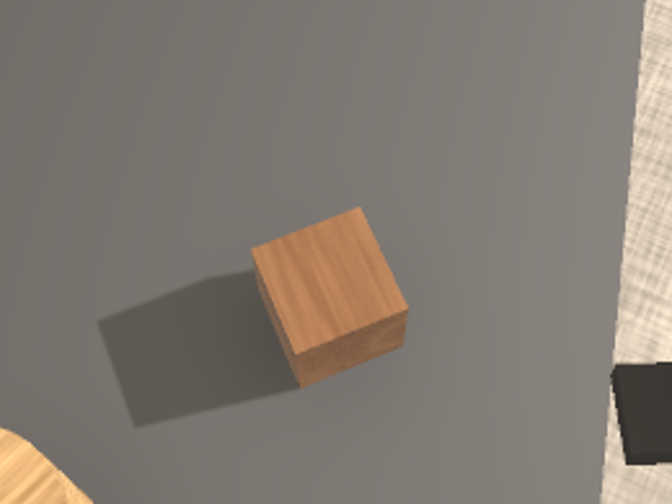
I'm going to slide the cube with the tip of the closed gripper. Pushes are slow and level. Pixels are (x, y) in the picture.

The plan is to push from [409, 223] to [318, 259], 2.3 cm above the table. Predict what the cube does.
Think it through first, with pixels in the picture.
In the picture, it goes mostly left.
The center of mass is at [329, 299].
The push's line passes above the center of mass.
Pushing left, above the center of mass, turns it counterclockwise.
Answer: It slides, and turns counterclockwise by about 45° (seen from above).
